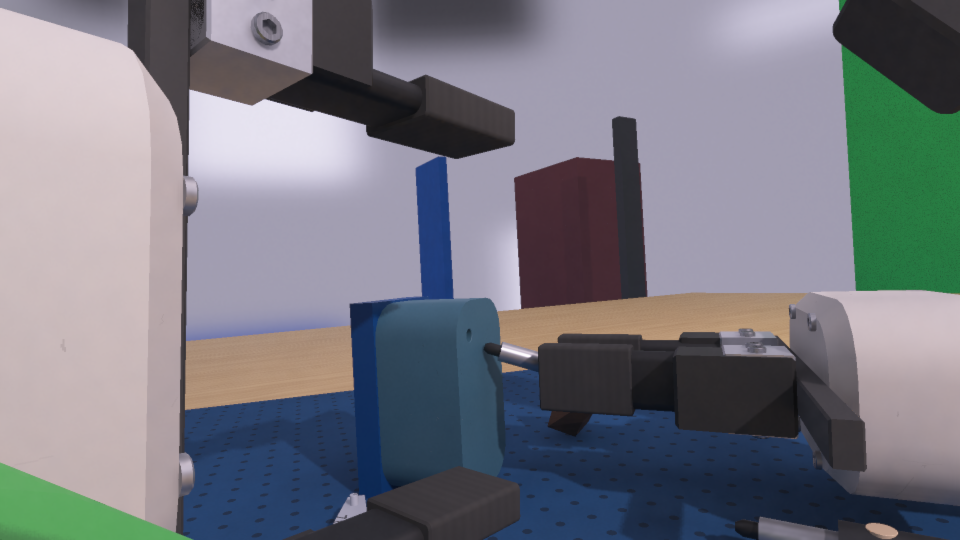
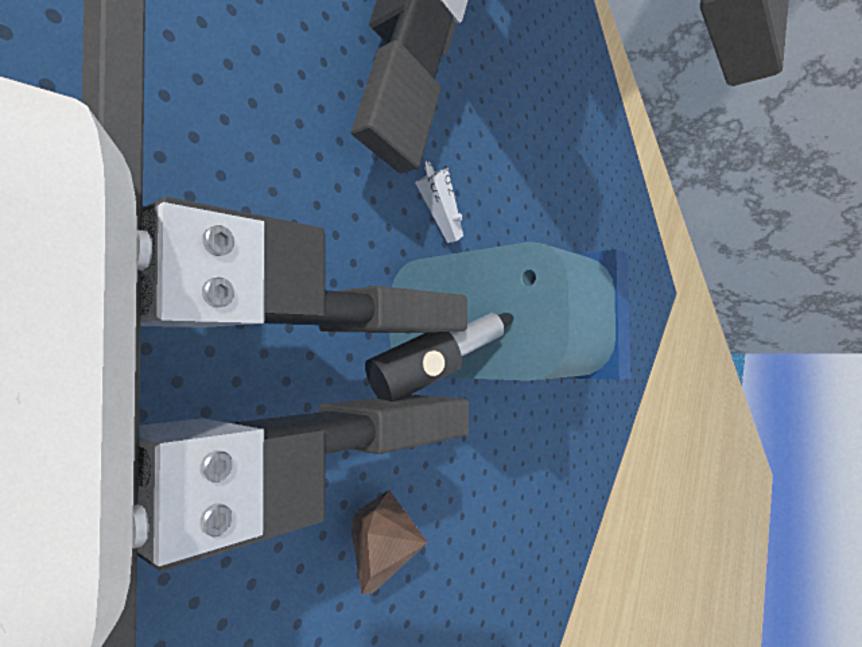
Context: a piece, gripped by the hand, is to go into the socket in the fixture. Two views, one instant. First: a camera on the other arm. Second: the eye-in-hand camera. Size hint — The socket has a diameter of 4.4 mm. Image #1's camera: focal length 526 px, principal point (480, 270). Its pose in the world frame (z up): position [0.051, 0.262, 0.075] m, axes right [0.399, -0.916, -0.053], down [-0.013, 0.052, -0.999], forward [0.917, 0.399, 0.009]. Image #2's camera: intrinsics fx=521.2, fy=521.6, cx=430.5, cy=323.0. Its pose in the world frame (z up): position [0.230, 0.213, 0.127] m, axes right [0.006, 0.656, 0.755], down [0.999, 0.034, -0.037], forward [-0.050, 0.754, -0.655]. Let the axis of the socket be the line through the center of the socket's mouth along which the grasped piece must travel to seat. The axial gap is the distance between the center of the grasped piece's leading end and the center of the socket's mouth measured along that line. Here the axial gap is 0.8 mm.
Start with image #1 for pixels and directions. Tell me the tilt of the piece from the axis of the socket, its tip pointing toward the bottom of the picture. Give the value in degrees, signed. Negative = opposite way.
-15
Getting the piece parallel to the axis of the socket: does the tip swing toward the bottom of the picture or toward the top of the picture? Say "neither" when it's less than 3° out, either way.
Down
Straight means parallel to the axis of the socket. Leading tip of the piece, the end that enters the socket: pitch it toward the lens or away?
Away
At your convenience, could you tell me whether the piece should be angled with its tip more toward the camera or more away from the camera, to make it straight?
Away
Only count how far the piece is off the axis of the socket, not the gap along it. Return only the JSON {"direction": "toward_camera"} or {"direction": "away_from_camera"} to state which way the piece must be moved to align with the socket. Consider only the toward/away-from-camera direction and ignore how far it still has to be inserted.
{"direction": "toward_camera"}
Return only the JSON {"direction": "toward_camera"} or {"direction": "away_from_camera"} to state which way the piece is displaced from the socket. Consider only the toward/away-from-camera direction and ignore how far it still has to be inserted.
{"direction": "away_from_camera"}
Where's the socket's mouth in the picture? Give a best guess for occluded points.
(469, 335)
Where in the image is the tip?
(484, 346)
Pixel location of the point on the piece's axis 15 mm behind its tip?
(525, 358)
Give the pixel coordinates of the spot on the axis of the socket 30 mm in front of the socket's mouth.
(556, 335)
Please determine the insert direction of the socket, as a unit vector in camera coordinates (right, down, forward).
[-0.92, 0.05, 0.40]
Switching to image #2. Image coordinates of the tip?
(510, 317)
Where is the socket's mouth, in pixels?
(528, 277)
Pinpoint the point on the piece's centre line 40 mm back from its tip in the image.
(388, 377)
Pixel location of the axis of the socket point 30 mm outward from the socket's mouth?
(461, 264)
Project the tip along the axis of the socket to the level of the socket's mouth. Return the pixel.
(512, 317)
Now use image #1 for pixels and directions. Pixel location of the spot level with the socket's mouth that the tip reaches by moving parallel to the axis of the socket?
(482, 346)
